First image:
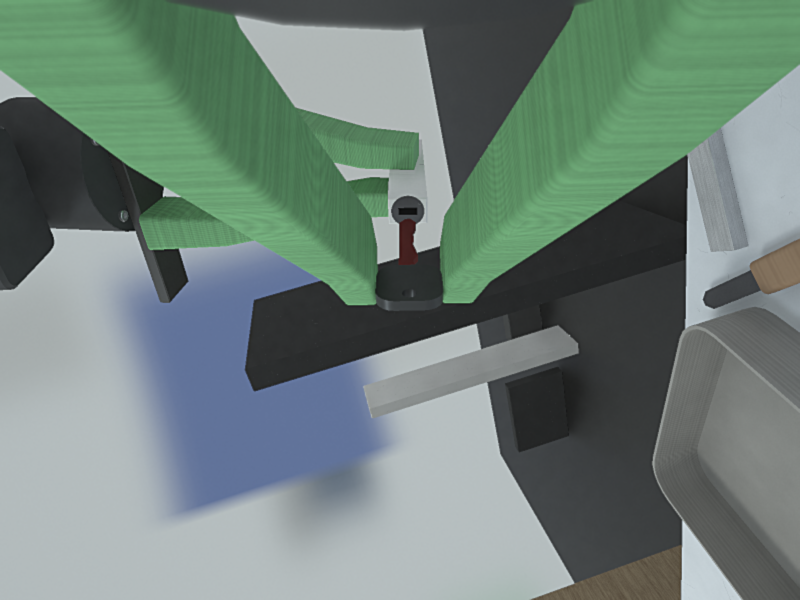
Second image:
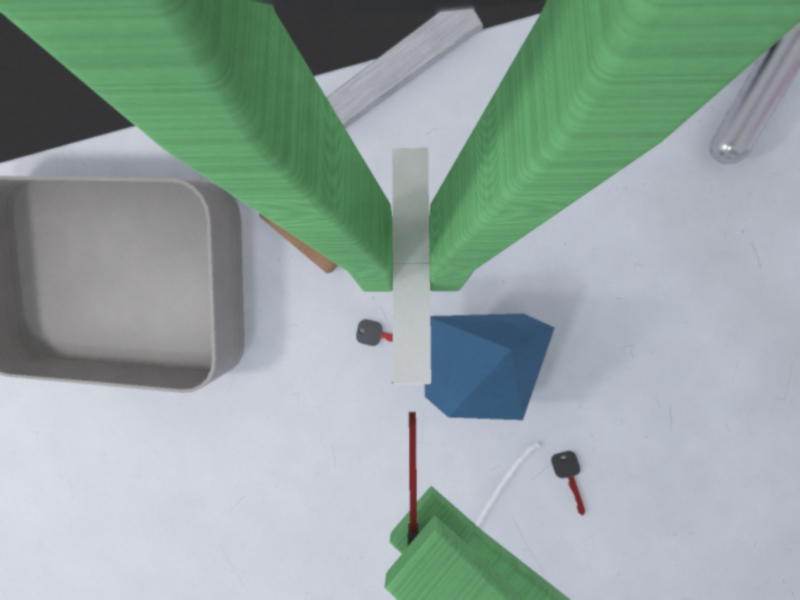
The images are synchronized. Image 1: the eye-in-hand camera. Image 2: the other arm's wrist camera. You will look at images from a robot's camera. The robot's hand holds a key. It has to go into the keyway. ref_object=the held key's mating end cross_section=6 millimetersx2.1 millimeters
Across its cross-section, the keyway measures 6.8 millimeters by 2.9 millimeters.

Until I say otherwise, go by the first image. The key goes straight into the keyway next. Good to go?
Yes. It's lined up and straight, so push it straight in.
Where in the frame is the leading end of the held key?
(408, 221)
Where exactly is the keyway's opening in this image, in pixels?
(407, 211)
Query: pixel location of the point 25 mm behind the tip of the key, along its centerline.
(408, 257)
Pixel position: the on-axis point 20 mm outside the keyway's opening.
(408, 237)
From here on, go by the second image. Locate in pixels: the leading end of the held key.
(412, 411)
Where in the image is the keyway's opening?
(412, 382)
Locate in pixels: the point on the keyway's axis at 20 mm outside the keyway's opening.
(412, 454)
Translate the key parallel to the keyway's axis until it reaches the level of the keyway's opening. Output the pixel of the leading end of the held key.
(412, 382)
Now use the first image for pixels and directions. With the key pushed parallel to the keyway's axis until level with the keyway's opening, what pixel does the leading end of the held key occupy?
(407, 211)
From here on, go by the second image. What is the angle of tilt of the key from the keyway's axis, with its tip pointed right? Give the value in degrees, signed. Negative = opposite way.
0
